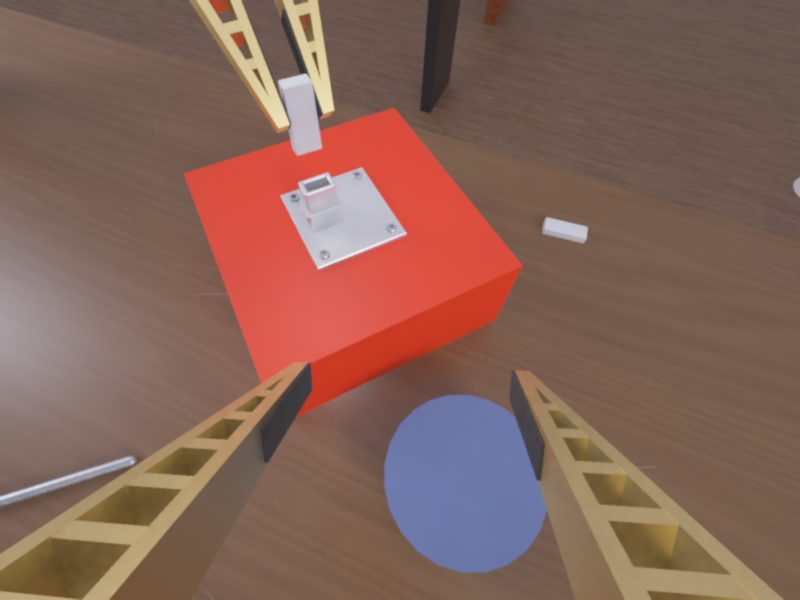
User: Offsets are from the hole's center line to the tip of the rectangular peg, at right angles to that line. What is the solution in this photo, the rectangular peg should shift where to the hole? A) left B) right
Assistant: B
